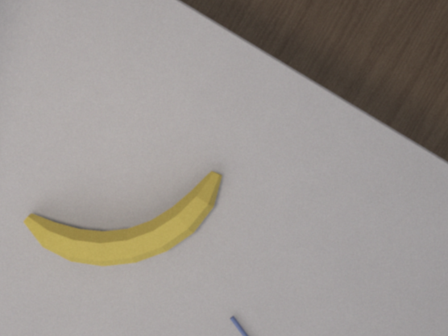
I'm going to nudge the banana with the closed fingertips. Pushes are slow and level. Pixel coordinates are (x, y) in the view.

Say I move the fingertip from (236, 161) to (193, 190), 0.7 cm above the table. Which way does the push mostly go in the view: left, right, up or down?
left

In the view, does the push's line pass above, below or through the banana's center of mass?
Through it

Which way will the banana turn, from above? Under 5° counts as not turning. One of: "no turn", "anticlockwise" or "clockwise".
no turn
